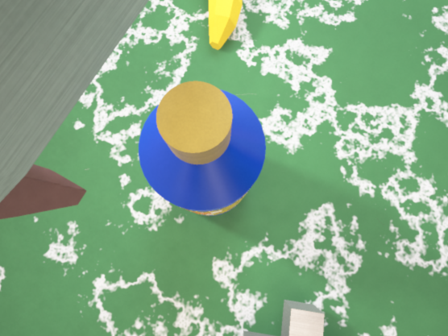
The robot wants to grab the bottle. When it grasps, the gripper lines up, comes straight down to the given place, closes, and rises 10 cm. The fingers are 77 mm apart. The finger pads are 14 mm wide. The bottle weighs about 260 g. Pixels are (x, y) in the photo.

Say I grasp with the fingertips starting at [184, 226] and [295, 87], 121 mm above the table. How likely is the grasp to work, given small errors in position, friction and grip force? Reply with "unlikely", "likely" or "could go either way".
unlikely
